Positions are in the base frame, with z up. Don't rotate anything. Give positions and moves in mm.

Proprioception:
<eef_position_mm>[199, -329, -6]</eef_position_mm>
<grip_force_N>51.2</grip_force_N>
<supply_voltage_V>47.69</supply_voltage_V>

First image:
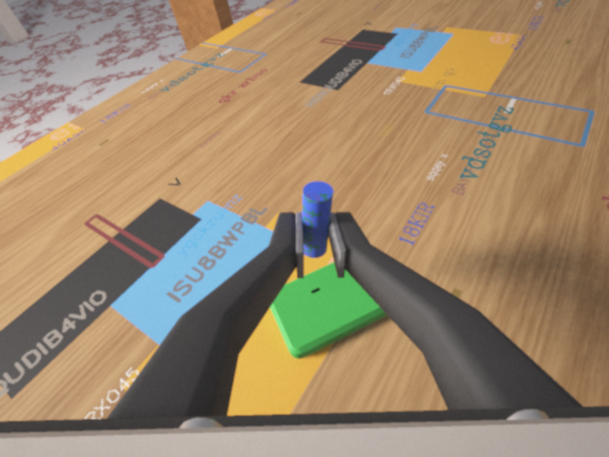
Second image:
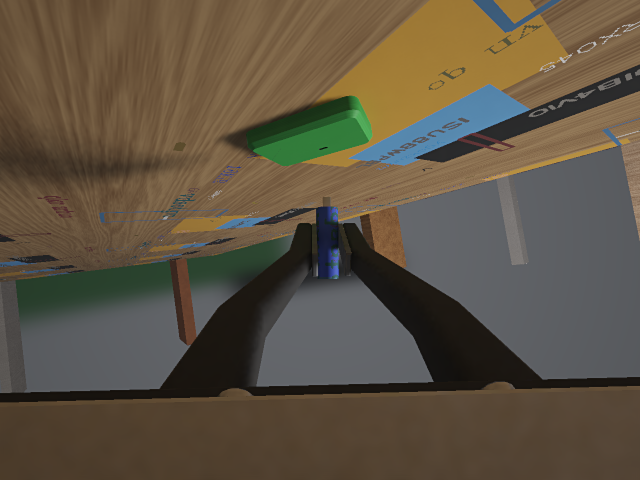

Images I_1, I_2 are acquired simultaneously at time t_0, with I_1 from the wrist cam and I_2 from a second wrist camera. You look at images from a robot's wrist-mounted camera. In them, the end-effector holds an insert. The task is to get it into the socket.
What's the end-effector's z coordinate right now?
-6
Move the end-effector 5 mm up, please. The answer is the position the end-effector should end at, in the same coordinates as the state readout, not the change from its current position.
[199, -329, -1]
